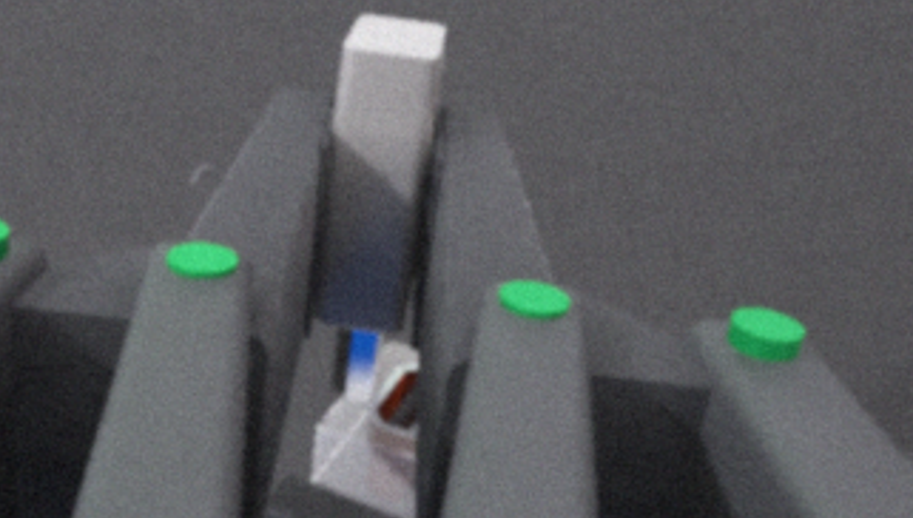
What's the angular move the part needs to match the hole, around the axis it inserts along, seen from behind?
14 degrees clockwise
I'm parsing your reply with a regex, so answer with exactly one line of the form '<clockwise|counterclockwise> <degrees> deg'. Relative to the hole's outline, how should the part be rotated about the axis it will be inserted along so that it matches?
clockwise 14 deg
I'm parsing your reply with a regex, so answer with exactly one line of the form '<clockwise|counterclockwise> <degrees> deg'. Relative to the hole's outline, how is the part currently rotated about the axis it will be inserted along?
counterclockwise 14 deg
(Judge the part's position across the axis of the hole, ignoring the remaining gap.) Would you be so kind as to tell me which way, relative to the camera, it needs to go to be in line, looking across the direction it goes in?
Toward the camera
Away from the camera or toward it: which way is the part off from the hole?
away
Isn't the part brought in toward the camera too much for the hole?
No
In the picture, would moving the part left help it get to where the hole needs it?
No
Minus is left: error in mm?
-6.3 mm
